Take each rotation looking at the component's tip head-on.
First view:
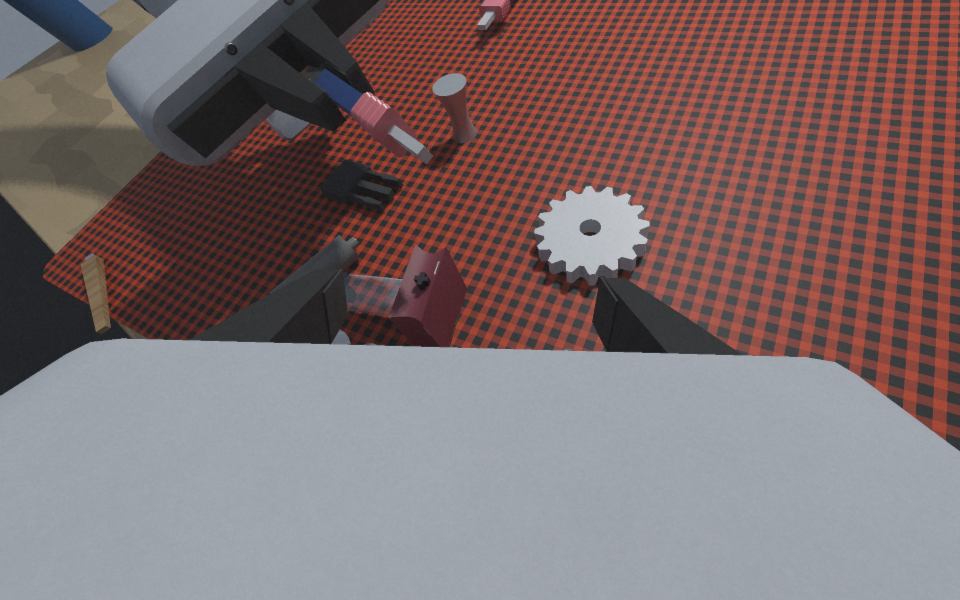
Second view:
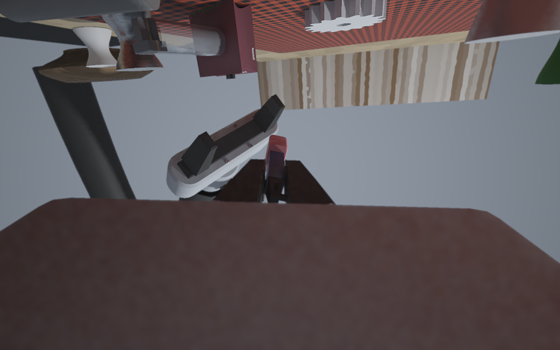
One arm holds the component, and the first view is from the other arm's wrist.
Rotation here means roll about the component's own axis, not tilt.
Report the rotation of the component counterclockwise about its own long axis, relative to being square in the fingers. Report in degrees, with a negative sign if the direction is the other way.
10
